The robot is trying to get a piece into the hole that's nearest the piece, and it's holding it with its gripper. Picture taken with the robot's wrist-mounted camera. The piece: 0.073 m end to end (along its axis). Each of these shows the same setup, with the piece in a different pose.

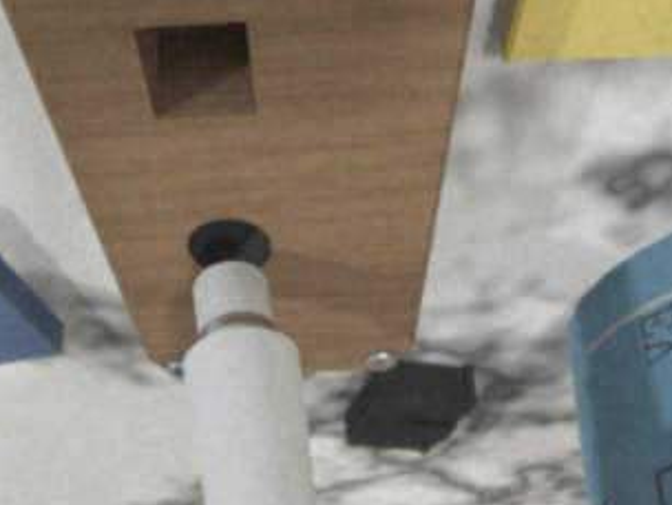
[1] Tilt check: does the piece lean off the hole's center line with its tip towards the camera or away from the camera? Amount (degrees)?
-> away, 3°
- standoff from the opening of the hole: 4.0 mm

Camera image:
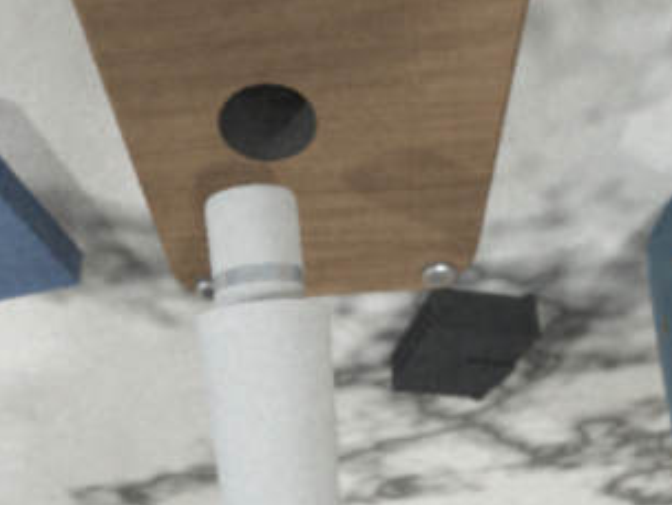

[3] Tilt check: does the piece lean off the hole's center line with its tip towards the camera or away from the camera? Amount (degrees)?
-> towards, 23°
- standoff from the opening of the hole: 10.4 mm

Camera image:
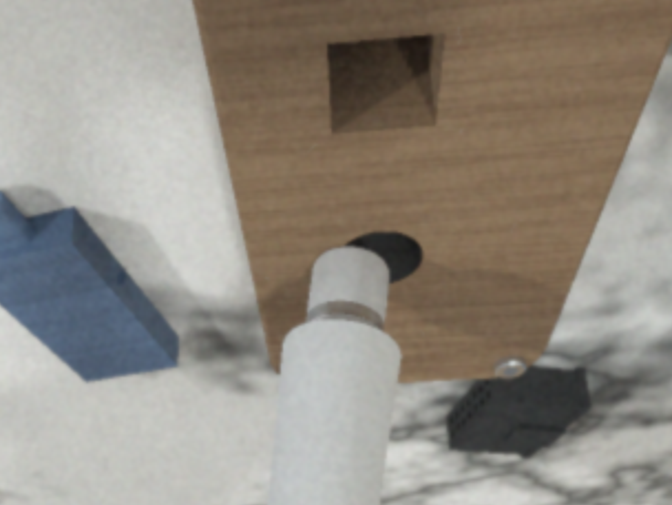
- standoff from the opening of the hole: 0.8 mm

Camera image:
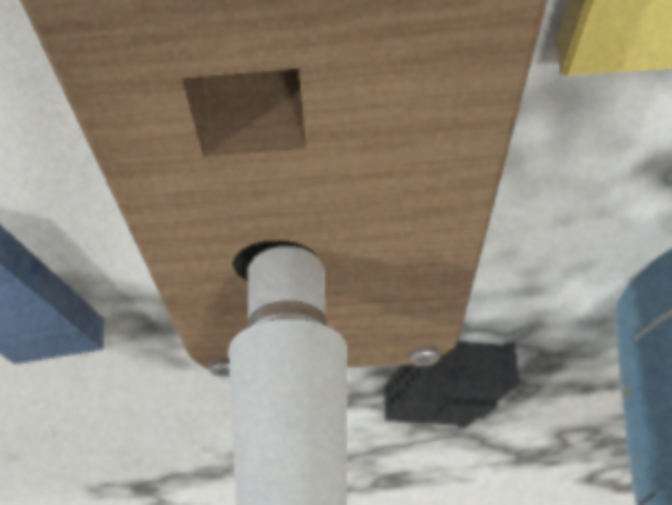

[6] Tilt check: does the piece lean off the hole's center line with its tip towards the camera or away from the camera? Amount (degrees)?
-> away, 5°
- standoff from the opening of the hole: 0.6 mm
